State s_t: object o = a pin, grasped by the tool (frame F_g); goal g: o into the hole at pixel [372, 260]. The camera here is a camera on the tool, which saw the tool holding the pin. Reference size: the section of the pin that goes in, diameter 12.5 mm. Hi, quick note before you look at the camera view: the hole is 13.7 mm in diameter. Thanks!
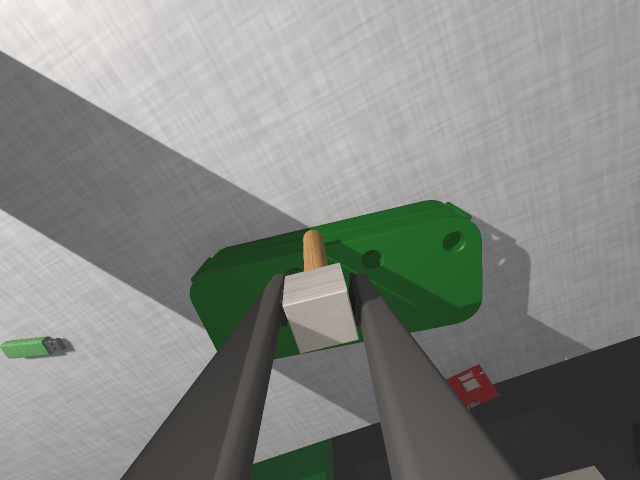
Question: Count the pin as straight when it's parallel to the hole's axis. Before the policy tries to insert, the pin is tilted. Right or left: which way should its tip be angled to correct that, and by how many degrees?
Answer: Right, 4 degrees

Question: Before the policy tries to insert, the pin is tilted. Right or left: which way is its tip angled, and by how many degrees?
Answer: Left, 4 degrees

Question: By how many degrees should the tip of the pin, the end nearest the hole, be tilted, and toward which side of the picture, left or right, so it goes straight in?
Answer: 4° to the right

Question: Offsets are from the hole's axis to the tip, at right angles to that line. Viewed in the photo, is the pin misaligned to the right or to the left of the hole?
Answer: Left

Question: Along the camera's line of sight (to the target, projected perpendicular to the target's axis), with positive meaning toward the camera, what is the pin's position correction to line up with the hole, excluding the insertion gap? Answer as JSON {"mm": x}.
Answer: {"mm": -23.7}

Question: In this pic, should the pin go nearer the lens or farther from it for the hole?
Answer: Farther

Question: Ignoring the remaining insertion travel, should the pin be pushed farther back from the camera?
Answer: Yes.
